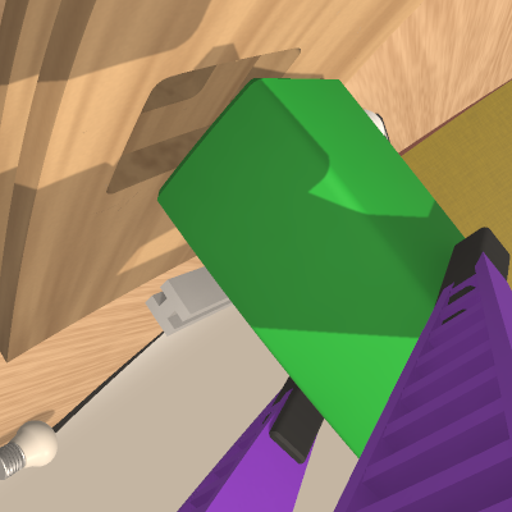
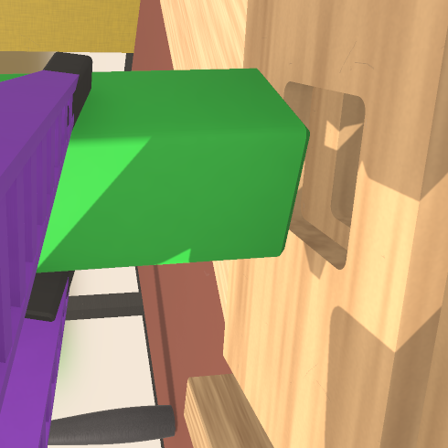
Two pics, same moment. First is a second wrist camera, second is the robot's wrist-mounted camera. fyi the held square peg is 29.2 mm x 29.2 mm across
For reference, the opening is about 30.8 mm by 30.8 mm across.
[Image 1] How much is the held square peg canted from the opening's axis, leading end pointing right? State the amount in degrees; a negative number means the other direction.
-2.9
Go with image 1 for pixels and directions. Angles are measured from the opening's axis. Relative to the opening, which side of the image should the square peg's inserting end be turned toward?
Right
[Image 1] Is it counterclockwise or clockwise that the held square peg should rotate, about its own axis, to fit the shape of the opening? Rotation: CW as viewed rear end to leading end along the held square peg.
counterclockwise
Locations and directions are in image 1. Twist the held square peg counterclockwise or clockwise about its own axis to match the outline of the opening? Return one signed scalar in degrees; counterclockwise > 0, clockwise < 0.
+17.5
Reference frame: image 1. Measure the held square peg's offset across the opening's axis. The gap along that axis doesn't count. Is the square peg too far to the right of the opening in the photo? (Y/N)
Y
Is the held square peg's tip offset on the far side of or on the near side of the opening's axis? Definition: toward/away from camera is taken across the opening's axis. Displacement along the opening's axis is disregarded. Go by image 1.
far side
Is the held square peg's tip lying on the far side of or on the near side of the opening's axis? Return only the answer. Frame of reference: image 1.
far side
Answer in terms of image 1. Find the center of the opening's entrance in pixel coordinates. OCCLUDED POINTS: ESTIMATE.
(200, 119)
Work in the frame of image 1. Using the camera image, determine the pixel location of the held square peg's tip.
(247, 131)
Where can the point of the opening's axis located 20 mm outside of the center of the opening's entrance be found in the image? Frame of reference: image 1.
(262, 212)
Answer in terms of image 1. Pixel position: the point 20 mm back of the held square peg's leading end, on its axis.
(313, 218)
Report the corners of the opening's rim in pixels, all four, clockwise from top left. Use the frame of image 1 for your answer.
(156, 79), (306, 45), (231, 147), (103, 197)
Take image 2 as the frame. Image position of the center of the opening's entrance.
(311, 167)
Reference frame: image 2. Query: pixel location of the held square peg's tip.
(272, 159)
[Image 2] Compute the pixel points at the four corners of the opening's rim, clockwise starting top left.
(285, 80), (367, 98), (344, 274), (272, 216)
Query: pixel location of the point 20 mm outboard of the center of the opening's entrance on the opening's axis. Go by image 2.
(212, 170)
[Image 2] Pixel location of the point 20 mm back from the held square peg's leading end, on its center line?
(176, 163)
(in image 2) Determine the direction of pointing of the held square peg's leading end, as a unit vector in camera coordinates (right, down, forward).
[0.99, -0.05, 0.12]
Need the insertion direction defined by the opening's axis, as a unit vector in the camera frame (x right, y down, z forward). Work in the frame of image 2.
[0.99, -0.02, 0.17]
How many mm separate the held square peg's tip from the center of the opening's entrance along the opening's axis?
5.0 mm
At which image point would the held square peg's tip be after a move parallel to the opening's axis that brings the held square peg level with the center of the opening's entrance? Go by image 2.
(294, 158)
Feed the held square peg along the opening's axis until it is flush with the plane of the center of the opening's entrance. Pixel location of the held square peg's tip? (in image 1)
(233, 109)
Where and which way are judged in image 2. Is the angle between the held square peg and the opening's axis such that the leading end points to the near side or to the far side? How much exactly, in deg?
2.5 degrees to the near side
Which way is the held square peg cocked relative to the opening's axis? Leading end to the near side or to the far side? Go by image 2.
near side
